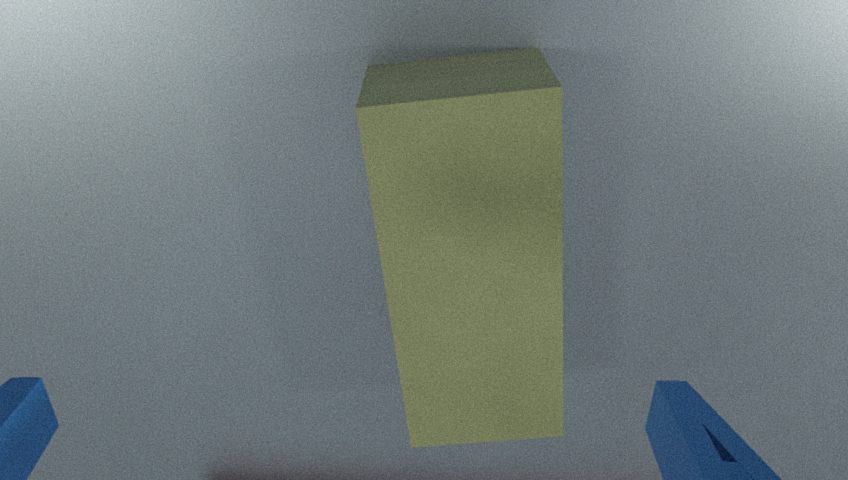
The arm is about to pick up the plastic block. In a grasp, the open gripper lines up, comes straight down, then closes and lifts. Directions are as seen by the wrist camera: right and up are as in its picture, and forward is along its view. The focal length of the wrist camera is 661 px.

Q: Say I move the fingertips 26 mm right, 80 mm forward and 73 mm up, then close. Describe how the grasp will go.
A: A finger catches its edge, and pushes it aside.

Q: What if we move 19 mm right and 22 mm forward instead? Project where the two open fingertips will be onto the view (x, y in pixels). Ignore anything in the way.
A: [234, 371] and [719, 373]

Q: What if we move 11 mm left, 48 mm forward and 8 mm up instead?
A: [127, 310] and [523, 313]

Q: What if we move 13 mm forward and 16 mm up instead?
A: [95, 284] and [622, 287]

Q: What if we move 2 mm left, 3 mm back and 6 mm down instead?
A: [25, 452] and [643, 455]
